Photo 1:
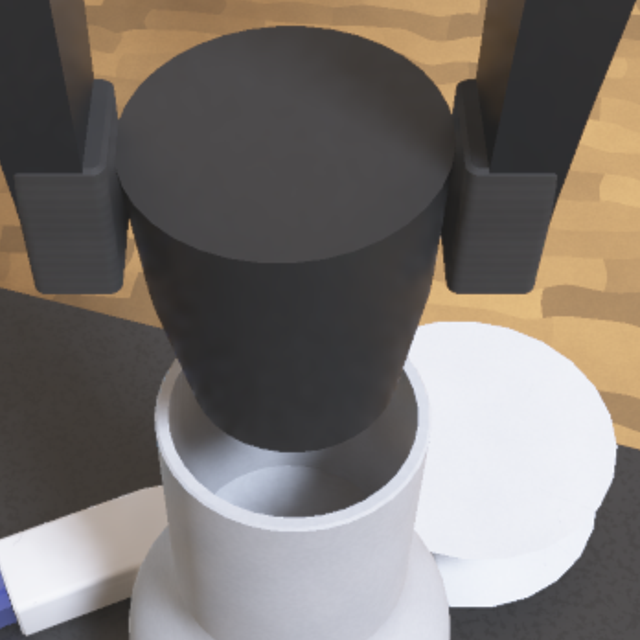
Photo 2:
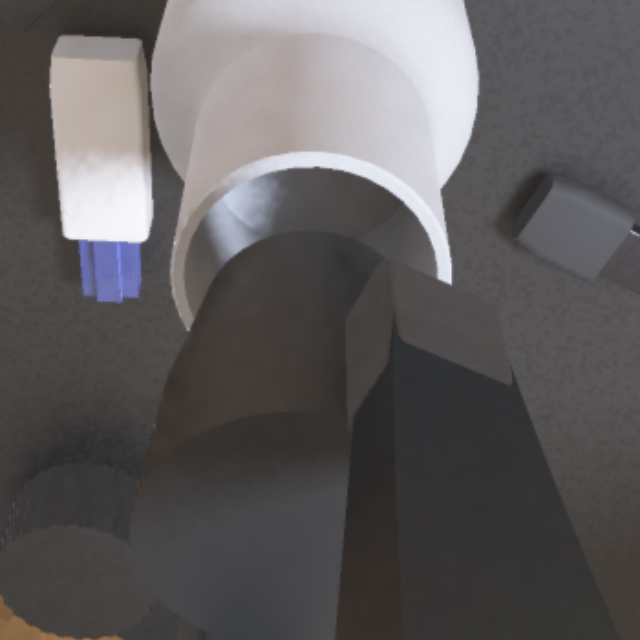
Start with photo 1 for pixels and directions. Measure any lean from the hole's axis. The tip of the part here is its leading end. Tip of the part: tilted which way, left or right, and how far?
2° to the right
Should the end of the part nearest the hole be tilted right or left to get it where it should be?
left
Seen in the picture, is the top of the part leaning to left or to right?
left
